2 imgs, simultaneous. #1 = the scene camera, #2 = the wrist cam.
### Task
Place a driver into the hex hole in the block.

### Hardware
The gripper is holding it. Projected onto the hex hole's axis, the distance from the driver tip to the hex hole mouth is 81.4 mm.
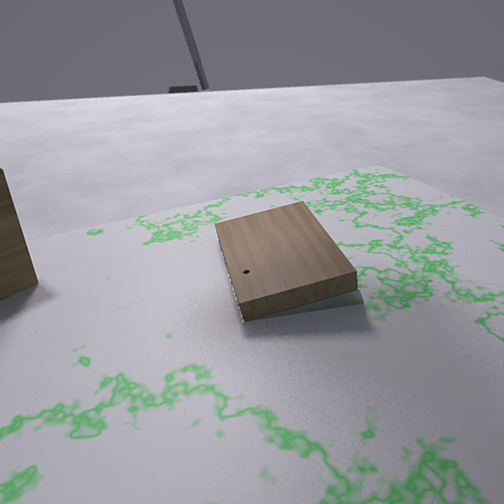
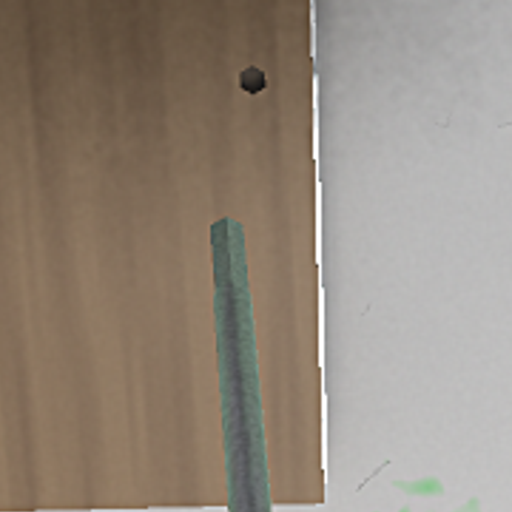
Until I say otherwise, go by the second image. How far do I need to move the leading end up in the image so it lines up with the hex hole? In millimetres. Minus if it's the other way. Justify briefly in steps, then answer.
Leading end at [226, 231], hex hole at [252, 80]
Gap along the axis ≈ 81.4 mm
Pushed straight in, it lands at [250, 84]
Its miss has a component of 4.2 px down in the image
Scale that way ≈ 8.3 px/mm
Offset = 4.2 / 8.3 = 0.5 mm
Final answer: 0.5
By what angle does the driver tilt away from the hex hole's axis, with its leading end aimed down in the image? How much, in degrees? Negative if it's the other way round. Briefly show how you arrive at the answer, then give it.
Leading end at [226, 231]
30 mm back along its center line: [245, 451]
If it were straight, that would be at [212, 322]
The difference has a component of 137.6 px down in the image
At about 12.76 px/mm, that's 137.6 / 12.76 = 10.8 mm
Its tail end leans asin(10.8 / 30) = 21° that way, so its leading end points up in the image
Final answer: -21
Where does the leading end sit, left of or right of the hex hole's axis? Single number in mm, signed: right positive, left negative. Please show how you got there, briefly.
Leading end at [226, 231], hex hole at [252, 80]
Gap along the axis ≈ 81.4 mm
Pushed straight in, it lands at [250, 84]
Its miss has a component of 2.6 px left
Scale that way ≈ 8.06 px/mm
Offset = 2.6 / 8.06 = 0.3 mm
Final answer: -0.3
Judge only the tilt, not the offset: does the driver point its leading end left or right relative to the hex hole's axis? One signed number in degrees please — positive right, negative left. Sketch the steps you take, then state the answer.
Leading end at [226, 231]
30 mm back along its center line: [245, 451]
If it were straight, that would be at [212, 322]
The difference has a component of 27.7 px right
At about 13.22 px/mm, that's 27.7 / 13.22 = 2.1 mm
Its tail end leans asin(2.1 / 30) = 4° that way, so its leading end points left
Final answer: -4
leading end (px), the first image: [206, 90]
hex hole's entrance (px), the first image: [246, 271]
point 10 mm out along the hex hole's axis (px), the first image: [242, 253]
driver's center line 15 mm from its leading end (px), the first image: [192, 49]
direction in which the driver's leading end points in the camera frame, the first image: [0.30, 0.94, 0.18]
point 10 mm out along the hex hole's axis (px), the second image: [250, 93]
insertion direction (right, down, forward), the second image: [-0.03, -0.42, 0.91]
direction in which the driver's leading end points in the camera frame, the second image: [-0.10, -0.72, 0.69]
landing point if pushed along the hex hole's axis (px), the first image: [246, 271]
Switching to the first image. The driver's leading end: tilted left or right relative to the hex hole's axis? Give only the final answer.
right
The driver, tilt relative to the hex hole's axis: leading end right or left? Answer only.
right
